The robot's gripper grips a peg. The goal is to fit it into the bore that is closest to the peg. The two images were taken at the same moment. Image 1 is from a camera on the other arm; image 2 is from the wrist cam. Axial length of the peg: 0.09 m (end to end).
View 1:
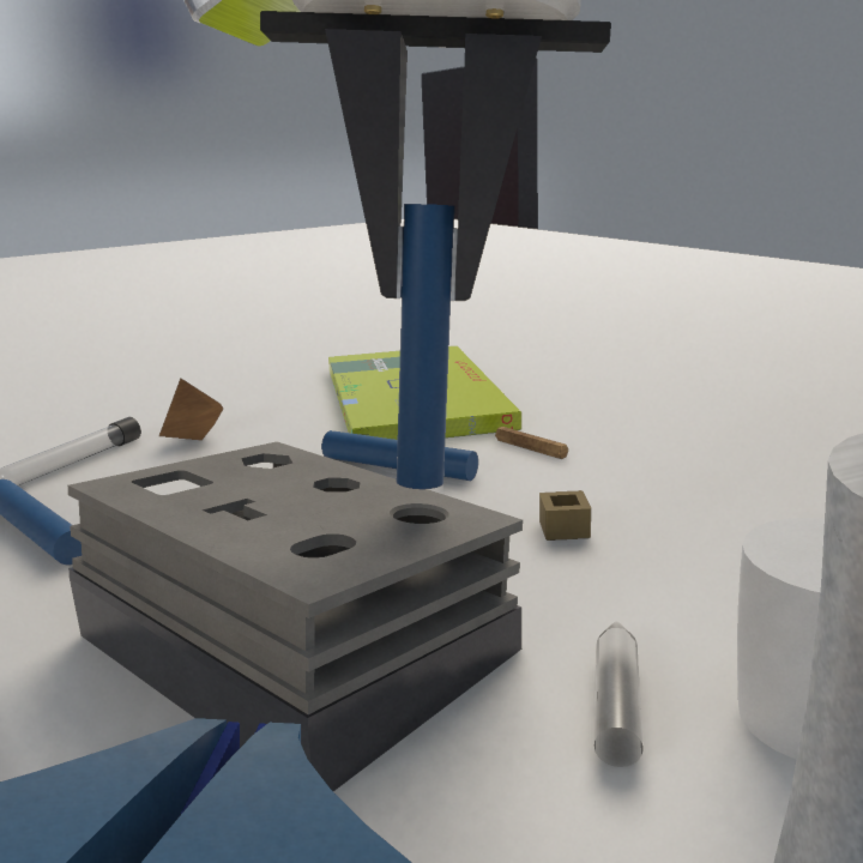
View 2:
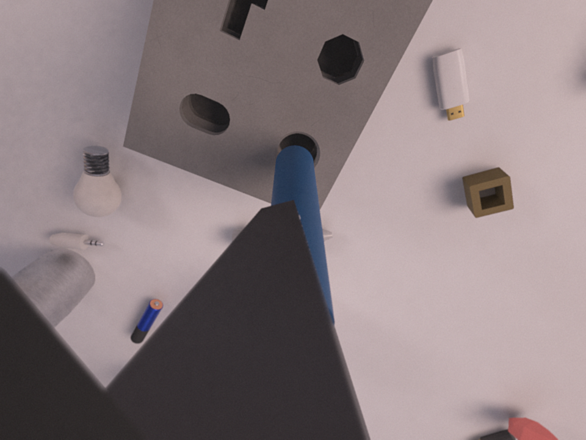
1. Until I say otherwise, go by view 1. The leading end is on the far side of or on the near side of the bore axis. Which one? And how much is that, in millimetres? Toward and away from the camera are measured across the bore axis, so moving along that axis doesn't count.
near side, 1.2 mm

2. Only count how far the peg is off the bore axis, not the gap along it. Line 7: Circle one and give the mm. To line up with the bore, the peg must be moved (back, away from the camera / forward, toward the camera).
Back, away from the camera, 1.2 mm

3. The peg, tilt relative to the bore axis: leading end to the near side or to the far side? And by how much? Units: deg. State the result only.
near side, 0.6°

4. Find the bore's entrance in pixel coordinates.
(419, 513)

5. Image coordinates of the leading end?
(419, 482)

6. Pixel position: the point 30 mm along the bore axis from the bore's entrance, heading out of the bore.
(422, 427)

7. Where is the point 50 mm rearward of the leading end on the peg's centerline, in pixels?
(425, 332)

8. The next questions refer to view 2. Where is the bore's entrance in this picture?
(297, 153)

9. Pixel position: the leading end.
(294, 163)

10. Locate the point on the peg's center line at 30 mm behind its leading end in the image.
(294, 195)

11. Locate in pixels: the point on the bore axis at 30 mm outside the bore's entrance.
(297, 181)

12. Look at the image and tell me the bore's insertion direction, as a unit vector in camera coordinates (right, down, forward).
[0.01, -0.50, 0.87]

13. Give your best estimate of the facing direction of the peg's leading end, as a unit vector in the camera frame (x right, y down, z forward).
[0.00, -0.50, 0.87]

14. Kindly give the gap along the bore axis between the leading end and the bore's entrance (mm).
11.4 mm

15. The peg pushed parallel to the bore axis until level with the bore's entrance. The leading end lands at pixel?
(294, 154)

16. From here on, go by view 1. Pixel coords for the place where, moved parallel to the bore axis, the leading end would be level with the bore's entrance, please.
(418, 514)

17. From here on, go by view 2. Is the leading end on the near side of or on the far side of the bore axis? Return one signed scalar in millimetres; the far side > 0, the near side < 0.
0.2
